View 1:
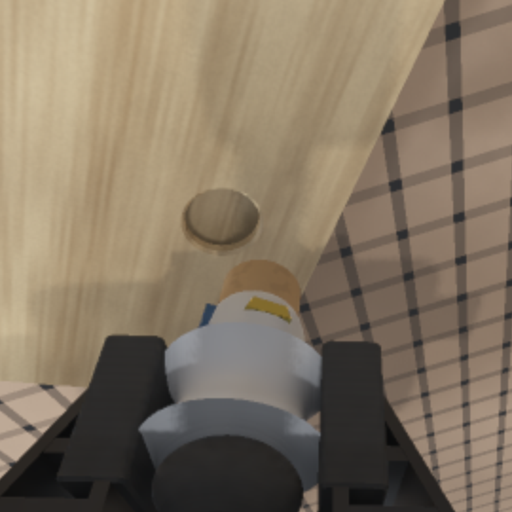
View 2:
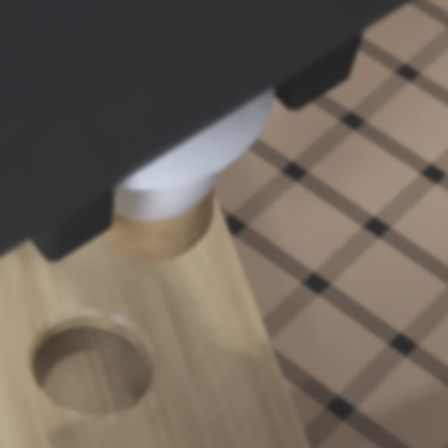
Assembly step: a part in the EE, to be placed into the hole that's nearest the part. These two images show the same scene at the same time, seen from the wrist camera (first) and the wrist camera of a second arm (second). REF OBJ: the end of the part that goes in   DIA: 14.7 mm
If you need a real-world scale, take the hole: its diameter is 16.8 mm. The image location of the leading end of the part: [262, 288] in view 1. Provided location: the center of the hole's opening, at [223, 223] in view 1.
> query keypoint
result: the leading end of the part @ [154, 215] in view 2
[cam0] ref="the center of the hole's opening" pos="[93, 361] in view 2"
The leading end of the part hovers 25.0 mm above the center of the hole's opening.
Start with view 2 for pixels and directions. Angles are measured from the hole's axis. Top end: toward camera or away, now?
toward

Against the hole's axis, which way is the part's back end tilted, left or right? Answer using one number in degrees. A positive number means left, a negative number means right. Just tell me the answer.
10

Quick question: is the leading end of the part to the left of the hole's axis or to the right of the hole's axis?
right

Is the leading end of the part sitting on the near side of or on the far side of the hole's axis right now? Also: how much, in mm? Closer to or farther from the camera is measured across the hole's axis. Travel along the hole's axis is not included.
far side, 5.6 mm
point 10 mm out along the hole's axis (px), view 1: [225, 250]
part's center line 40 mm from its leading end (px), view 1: [230, 480]
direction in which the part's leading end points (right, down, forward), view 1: [0.01, -0.68, 0.73]
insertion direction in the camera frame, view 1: [-0.20, -0.70, 0.68]
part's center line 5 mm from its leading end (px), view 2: [153, 190]
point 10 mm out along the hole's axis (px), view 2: [104, 317]
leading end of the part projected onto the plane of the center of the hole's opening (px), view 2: [122, 335]
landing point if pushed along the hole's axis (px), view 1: [249, 214]

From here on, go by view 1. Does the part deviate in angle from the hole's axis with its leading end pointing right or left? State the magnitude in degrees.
right, 12°

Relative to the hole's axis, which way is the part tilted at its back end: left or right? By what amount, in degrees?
left, 12°
